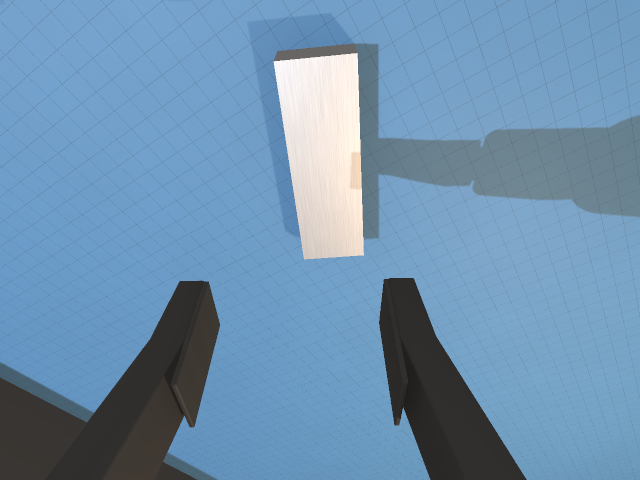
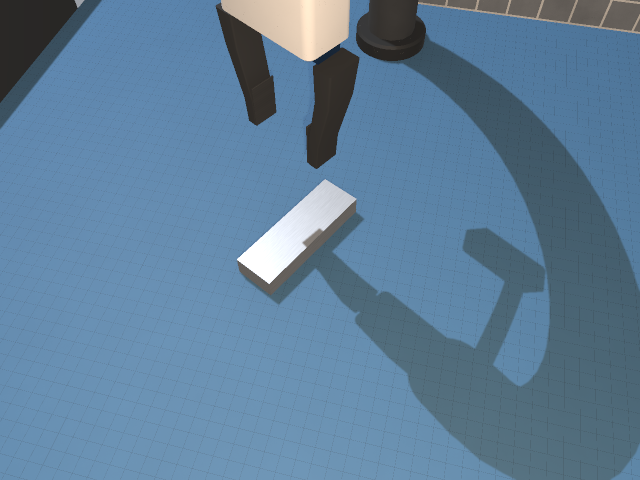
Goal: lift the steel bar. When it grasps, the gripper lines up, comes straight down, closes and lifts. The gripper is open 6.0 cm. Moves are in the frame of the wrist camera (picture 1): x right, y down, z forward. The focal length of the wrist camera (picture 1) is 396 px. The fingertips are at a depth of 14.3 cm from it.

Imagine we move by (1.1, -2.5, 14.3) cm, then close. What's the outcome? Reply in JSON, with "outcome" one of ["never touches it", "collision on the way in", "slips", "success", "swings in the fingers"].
{"outcome": "swings in the fingers"}
